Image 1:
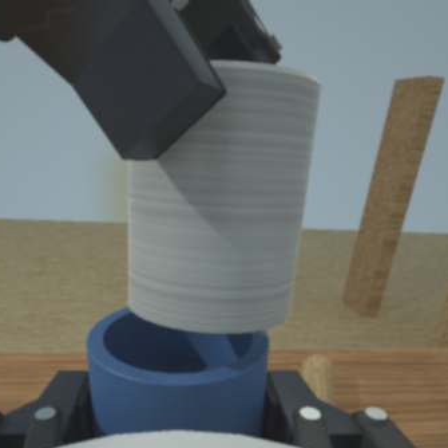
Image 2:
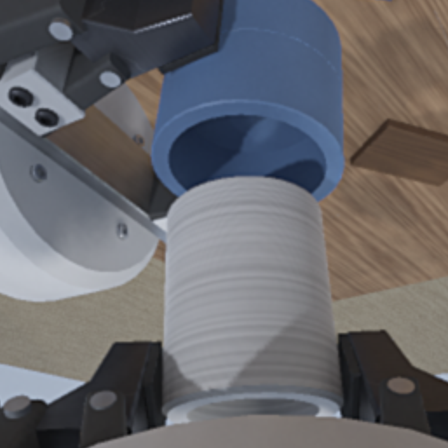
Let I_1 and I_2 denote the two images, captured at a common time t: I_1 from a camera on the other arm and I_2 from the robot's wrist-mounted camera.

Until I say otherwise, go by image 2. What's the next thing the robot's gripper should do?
Tilt the held pipe's rear end 6° left, pivoting on its leading end. Shift the held pipe 8.4 mm closer to the camera. Then slide it straight in.
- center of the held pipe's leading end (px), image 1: (208, 304)
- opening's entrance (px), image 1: (177, 333)
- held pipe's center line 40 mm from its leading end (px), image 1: (221, 119)
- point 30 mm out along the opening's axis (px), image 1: (177, 215)
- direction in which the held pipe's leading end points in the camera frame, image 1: [-0.05, 0.94, 0.34]
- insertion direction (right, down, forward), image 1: [0.00, 0.91, 0.43]
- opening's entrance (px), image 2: (247, 168)
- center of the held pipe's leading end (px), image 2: (244, 222)
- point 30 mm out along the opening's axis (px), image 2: (238, 280)
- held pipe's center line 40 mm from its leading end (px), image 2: (251, 380)
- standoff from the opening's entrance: 10.1 mm
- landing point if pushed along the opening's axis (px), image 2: (246, 188)
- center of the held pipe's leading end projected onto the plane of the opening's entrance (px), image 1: (207, 341)
